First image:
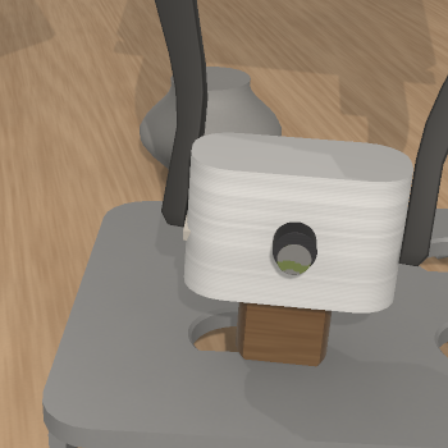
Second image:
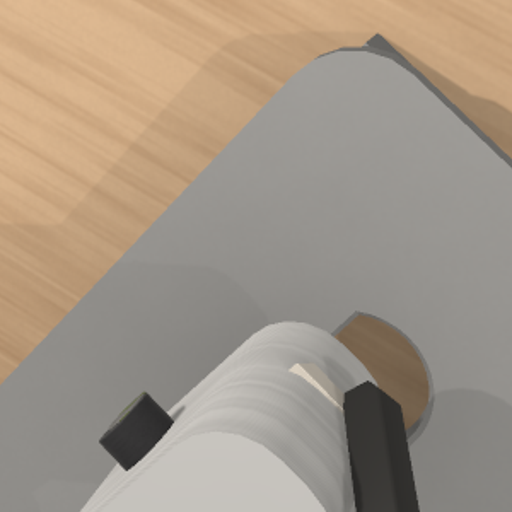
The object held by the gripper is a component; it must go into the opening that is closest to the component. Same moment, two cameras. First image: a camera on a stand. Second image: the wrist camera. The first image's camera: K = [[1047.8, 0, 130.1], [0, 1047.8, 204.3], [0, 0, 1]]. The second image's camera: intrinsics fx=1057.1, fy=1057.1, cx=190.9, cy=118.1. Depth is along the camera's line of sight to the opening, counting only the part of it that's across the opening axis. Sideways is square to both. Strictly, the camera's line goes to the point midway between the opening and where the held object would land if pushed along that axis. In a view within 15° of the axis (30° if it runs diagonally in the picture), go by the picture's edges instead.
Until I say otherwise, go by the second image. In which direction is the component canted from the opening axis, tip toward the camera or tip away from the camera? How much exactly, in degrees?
Toward, 3 degrees
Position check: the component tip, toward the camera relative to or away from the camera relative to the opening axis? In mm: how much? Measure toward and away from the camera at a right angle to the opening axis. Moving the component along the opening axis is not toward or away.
Away, 5 mm
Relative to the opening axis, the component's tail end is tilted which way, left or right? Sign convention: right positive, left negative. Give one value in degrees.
-1
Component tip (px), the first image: [280, 349]
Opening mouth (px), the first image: [241, 333]
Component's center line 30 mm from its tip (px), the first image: [296, 203]
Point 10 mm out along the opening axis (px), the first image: [242, 288]
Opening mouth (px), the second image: [351, 387]
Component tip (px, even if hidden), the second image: [277, 389]
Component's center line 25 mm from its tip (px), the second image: [215, 496]
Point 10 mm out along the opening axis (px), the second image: [337, 423]
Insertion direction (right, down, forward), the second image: [0.31, -0.19, 0.93]
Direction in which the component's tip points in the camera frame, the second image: [0.35, -0.23, 0.91]
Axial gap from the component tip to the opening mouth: 1 mm
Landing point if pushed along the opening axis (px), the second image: [278, 387]
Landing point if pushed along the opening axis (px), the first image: [280, 352]
